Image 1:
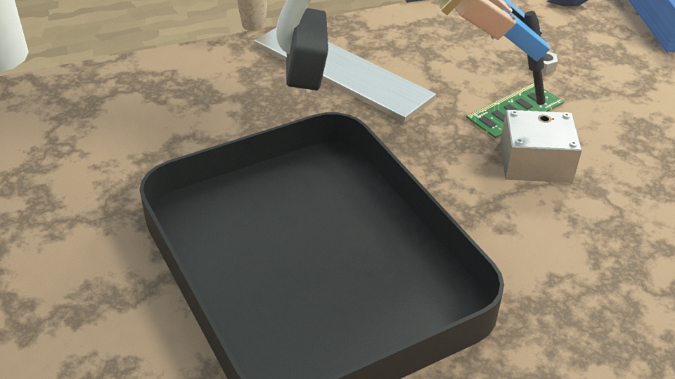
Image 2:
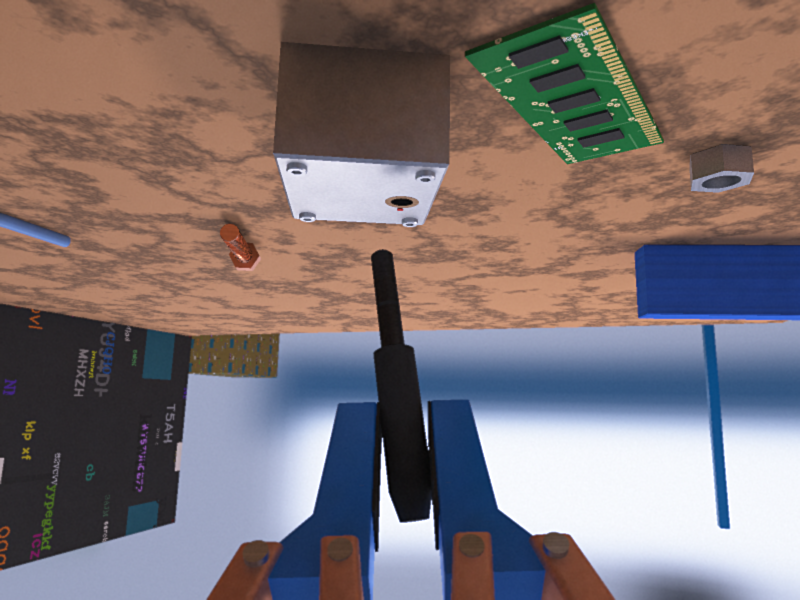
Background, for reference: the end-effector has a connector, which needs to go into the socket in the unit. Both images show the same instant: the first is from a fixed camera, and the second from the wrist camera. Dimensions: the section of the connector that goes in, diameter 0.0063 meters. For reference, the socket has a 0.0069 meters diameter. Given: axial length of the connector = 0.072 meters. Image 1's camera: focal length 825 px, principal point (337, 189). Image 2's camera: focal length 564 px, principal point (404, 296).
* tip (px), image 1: (541, 103)
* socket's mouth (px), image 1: (544, 118)
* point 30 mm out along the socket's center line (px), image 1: (552, 85)
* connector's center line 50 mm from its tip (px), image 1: (533, 42)
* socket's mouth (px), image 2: (401, 202)
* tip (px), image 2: (381, 253)
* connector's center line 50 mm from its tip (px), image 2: (403, 427)
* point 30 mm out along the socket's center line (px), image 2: (399, 299)
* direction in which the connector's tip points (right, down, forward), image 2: [-0.12, -0.90, 0.43]
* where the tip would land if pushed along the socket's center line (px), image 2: (383, 193)
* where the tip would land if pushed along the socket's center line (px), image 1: (536, 123)
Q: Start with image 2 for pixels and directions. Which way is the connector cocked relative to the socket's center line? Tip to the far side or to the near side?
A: far side
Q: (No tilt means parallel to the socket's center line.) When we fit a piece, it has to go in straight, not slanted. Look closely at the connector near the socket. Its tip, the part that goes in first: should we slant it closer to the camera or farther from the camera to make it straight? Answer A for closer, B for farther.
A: A
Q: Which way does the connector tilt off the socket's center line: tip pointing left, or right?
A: left
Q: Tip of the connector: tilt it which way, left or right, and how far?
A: 7.9° to the right
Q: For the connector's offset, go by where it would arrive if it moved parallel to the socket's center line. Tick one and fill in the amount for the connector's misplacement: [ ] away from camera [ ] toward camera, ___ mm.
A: Toward camera, 7.0 mm
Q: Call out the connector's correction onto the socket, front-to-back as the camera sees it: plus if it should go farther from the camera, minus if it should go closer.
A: +7.0 mm
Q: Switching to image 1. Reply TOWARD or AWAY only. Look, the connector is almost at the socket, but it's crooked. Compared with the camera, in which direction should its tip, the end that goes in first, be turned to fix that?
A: AWAY
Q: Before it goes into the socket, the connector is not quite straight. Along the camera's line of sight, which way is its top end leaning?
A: Away from the camera
